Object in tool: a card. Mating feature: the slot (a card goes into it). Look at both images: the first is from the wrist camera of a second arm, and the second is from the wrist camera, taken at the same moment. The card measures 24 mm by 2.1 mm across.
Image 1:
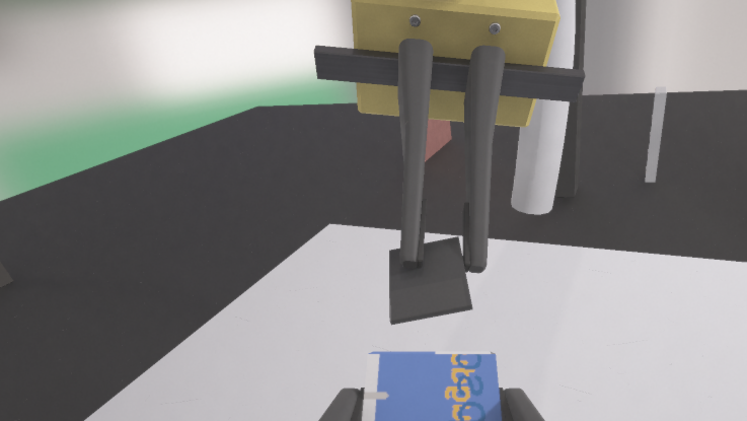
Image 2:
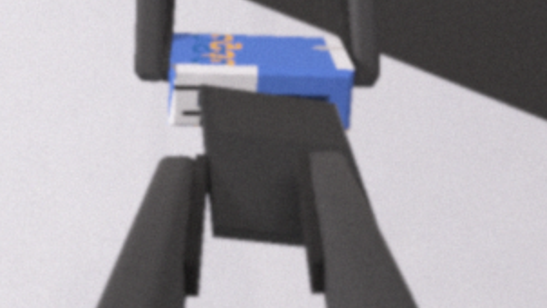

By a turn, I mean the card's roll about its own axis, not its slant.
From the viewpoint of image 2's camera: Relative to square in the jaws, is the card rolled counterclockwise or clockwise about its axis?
clockwise

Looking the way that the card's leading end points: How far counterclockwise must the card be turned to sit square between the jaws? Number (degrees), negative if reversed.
16

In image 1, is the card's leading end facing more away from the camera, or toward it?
toward

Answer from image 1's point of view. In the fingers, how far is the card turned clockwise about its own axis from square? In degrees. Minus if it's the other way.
-16
